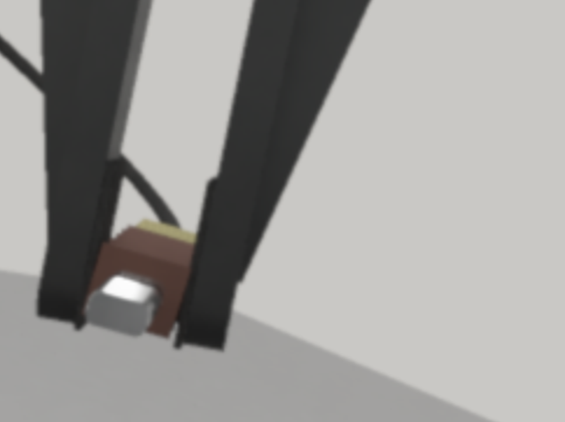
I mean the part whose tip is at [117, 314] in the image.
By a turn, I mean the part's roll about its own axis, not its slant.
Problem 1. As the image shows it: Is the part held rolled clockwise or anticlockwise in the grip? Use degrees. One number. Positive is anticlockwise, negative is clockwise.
-5
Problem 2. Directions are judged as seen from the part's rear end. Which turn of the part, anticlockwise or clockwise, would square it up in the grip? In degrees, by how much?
clockwise, 5 degrees
